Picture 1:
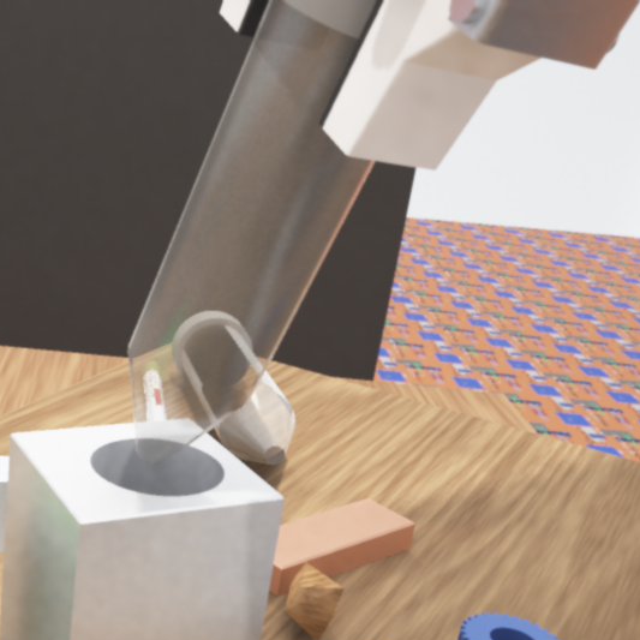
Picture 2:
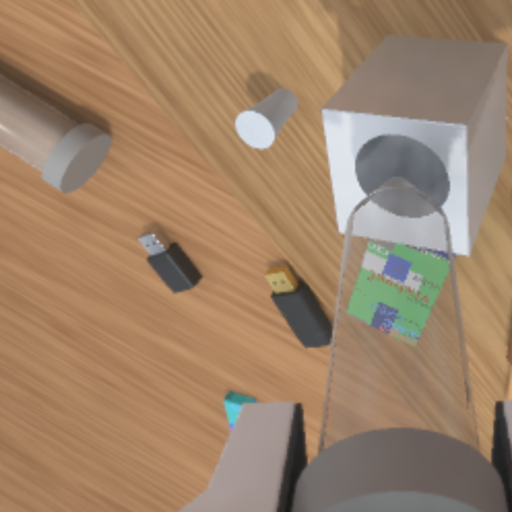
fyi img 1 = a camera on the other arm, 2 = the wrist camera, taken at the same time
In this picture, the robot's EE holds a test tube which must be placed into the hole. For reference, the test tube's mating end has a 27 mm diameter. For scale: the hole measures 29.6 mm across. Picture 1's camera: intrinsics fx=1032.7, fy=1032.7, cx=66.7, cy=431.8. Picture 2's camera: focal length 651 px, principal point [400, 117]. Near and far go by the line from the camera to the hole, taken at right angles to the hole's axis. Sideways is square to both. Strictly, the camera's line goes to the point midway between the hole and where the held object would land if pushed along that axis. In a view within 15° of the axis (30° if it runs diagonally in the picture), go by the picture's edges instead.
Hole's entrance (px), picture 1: [157, 465]
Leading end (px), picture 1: [151, 454]
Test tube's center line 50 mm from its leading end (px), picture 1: [240, 262]
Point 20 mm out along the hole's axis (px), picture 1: [167, 379]
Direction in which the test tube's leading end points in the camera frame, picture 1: [-0.28, 0.73, 0.62]
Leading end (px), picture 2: [397, 186]
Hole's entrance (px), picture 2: [401, 177]
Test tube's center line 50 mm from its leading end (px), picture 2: [398, 299]
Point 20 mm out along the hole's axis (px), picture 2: [377, 218]
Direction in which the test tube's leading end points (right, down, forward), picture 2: [-0.01, -0.40, 0.92]
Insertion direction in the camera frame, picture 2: [0.33, -0.48, 0.81]
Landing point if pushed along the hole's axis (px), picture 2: [400, 181]
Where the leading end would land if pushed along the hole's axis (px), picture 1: [149, 465]

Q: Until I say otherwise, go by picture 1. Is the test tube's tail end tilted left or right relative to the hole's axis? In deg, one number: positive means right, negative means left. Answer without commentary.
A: 14

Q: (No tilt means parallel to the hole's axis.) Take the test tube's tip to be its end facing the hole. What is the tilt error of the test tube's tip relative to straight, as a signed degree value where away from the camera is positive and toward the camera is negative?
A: +15°

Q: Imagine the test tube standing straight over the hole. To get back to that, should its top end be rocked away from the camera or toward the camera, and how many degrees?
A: Away from the camera, 15 degrees.

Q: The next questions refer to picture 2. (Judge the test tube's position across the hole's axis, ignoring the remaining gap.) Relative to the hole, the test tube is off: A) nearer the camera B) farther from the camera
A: B

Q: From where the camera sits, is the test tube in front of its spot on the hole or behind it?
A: behind
